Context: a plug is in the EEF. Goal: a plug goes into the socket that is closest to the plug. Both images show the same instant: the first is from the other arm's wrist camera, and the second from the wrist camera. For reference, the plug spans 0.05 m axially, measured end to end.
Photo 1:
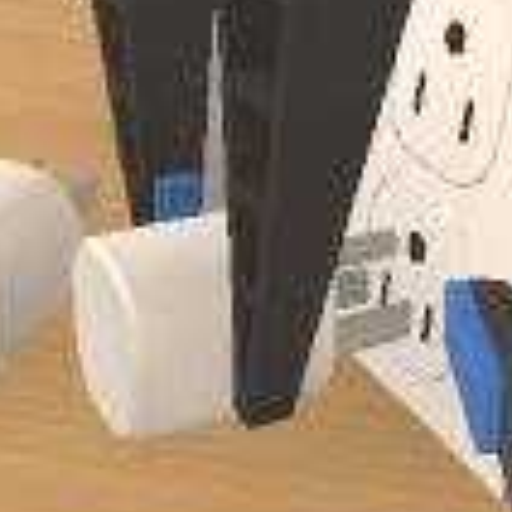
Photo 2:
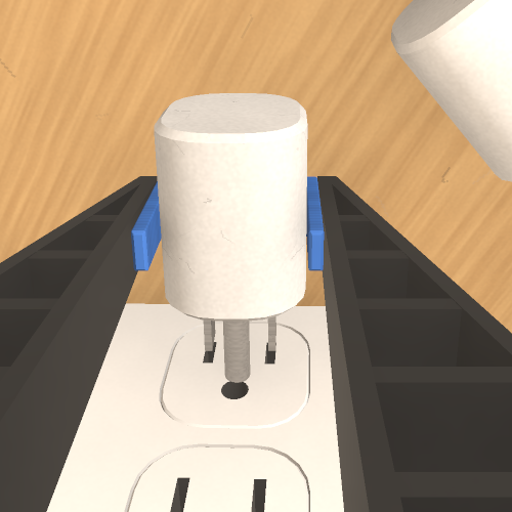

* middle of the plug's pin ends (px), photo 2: (239, 358)
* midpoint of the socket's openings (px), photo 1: (410, 279)
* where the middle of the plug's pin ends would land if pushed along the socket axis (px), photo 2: (240, 373)
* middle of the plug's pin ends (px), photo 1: (390, 274)
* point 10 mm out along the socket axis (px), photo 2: (236, 328)
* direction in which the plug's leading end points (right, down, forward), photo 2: [0.00, 0.94, 0.34]
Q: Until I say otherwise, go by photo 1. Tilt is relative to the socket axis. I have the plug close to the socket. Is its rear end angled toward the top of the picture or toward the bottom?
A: Bottom
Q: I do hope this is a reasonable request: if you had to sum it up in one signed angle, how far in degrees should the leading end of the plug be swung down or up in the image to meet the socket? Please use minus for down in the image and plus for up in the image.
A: -4°
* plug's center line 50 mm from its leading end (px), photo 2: (232, 112)
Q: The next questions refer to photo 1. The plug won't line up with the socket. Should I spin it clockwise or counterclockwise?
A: Spin it 2° clockwise.
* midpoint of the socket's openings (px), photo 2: (237, 369)
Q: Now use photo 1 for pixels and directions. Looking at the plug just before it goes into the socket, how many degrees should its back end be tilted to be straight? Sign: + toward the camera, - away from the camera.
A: +3°
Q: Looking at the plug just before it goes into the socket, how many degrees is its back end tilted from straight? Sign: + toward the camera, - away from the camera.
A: -3°
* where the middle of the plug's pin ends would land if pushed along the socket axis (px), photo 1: (409, 271)
